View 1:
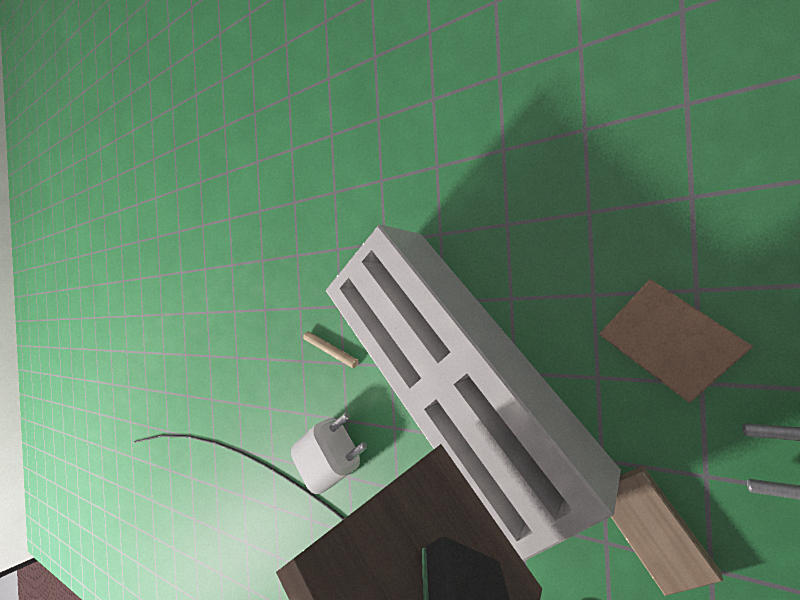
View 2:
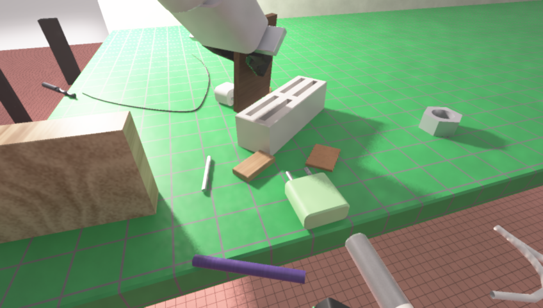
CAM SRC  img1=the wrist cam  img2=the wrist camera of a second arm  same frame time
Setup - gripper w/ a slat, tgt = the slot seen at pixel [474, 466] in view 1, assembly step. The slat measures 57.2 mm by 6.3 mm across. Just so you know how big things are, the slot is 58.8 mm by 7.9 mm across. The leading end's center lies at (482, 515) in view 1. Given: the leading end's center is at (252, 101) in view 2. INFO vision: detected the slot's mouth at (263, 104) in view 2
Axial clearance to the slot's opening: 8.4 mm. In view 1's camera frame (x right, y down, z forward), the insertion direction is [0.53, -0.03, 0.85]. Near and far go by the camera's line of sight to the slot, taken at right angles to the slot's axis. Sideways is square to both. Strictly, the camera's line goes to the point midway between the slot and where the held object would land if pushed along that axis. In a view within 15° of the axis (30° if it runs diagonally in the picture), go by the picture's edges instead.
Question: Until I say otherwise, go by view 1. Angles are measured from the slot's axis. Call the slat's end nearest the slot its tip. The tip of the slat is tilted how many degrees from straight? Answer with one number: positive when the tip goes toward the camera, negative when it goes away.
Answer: -7°

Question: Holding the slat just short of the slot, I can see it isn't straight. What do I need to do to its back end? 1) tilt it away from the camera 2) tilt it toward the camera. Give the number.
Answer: 1

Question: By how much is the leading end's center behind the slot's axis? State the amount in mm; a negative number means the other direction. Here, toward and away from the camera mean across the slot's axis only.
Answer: 7.4

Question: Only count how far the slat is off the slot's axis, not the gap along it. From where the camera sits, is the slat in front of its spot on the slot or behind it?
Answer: behind

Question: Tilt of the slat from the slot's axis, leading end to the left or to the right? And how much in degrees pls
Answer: Left, 2°

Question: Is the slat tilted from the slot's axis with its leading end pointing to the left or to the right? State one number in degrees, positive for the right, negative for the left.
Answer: -2

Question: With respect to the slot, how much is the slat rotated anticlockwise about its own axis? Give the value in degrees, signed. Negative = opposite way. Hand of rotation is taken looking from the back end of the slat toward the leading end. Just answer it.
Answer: 0

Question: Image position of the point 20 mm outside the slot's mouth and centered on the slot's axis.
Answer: (453, 488)

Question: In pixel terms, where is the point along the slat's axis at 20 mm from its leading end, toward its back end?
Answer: (466, 542)

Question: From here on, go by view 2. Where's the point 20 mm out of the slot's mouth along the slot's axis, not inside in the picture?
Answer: (262, 88)

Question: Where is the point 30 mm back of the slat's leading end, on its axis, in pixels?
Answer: (253, 76)

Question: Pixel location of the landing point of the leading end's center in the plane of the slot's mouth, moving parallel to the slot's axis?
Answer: (252, 108)

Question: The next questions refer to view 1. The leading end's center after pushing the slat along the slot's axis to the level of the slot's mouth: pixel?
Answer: (489, 504)

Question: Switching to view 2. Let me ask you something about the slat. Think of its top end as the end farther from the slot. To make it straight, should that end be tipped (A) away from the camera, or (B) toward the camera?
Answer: A

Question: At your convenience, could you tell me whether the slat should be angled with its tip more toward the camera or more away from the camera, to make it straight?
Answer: Toward
